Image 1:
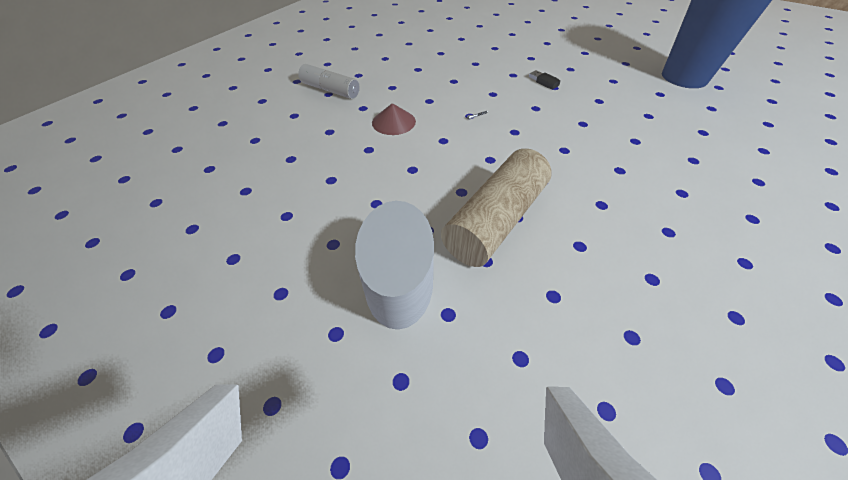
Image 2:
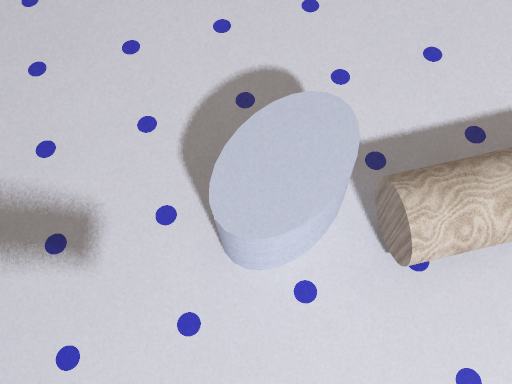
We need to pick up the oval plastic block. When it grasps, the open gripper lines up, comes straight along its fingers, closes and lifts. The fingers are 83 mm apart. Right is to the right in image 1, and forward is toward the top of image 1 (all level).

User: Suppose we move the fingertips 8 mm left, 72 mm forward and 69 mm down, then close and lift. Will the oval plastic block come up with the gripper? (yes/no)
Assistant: no

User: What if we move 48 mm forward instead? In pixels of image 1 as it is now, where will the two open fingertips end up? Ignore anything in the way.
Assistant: (283, 266) and (516, 267)

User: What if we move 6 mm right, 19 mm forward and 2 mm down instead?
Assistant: (283, 348) and (551, 350)

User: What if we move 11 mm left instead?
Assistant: (200, 413) and (504, 416)
